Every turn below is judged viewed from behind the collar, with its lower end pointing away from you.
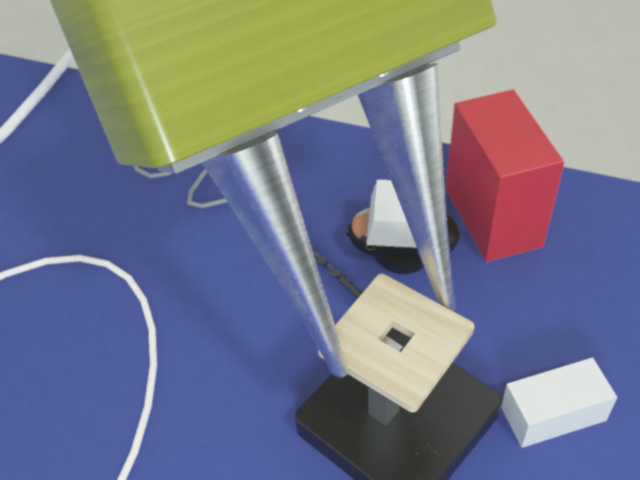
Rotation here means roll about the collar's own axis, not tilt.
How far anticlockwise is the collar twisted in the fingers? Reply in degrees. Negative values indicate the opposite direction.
18
